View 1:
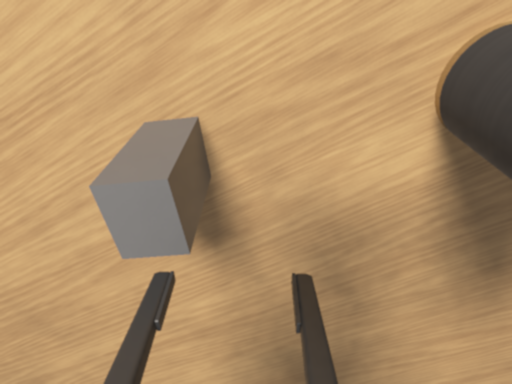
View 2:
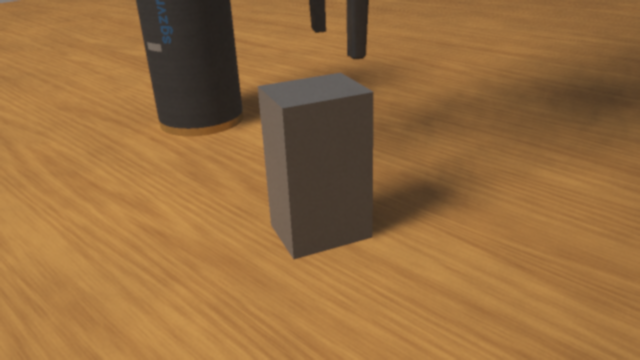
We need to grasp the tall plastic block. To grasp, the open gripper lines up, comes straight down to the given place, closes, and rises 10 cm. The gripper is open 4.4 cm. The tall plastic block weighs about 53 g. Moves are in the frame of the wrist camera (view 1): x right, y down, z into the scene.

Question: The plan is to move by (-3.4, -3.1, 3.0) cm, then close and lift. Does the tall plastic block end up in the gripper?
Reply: Yes.
